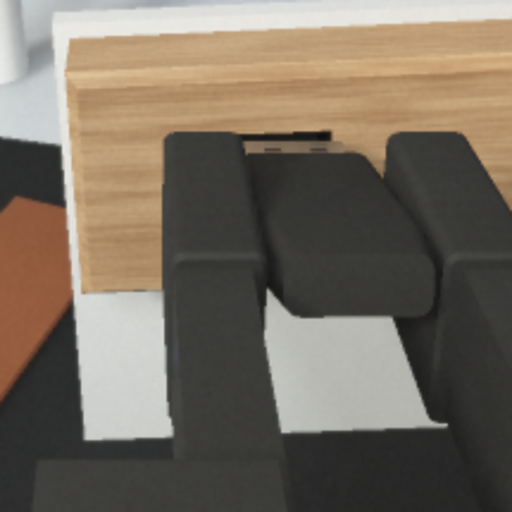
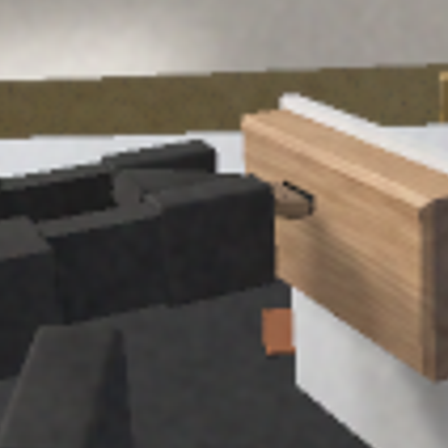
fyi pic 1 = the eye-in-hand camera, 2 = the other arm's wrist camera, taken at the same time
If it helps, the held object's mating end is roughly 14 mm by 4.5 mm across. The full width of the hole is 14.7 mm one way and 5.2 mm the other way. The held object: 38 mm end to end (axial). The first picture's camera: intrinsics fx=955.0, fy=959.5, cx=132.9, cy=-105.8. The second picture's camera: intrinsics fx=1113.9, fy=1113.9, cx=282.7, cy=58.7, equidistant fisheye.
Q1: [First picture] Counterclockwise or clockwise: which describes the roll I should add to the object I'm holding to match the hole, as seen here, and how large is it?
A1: Counterclockwise, 3°.
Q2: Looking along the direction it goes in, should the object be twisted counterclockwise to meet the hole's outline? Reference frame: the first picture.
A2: Yes.
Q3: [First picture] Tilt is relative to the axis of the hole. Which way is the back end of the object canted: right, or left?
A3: It's canted right.
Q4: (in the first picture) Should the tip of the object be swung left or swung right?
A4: It should be swung right.
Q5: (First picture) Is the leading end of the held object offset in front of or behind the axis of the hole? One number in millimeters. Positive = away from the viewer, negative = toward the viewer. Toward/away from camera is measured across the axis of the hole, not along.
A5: 0
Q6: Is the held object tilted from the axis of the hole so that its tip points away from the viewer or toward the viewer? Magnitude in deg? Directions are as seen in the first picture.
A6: away, 13°
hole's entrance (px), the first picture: [278, 149]
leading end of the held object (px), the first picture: [290, 156]
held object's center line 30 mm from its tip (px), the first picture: [339, 249]
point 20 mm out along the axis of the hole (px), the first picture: [303, 240]
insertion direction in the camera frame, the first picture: [0.00, -0.29, 0.96]
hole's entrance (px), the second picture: [298, 198]
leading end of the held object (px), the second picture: [294, 202]
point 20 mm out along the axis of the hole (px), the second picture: [213, 216]
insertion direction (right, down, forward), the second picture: [0.89, -0.14, 0.43]
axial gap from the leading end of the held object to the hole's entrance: 2 mm
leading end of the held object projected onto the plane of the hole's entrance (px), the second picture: [301, 200]
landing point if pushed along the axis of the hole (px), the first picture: [288, 149]
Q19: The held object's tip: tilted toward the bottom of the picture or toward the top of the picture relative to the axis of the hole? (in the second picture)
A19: down
